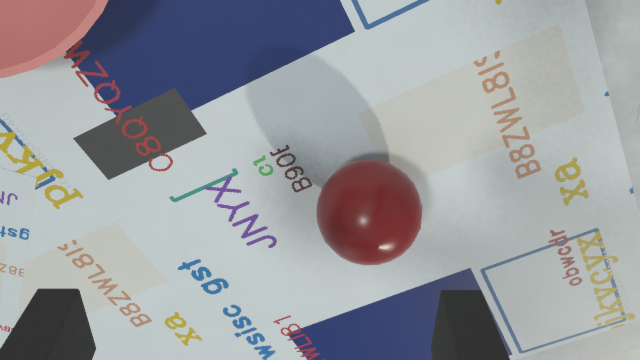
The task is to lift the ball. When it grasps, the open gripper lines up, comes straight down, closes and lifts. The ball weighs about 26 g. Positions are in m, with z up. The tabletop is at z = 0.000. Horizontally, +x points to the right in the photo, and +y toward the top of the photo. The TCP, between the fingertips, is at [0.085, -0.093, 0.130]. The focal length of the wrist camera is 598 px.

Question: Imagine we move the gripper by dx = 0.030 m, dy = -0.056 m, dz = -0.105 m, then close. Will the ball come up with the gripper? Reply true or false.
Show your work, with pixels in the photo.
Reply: Open fingertips: [271, 220] and [451, 221]
Their height above the table: 0.024 m
Way in: clear.
The fingers overlap it by 0.019 m from their tips.
Width at the pads: 0.042 m
Once gripped, the pads press on it about 10° from head-on.
Weight: about 26 g
Center of mass: [369, 212], 0.003 m horizontally from the middle of where it's gripped
The pads can hold that.
Answer: true

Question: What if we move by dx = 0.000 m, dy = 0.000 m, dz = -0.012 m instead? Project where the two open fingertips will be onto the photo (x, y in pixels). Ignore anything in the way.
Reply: [104, 278] and [426, 280]
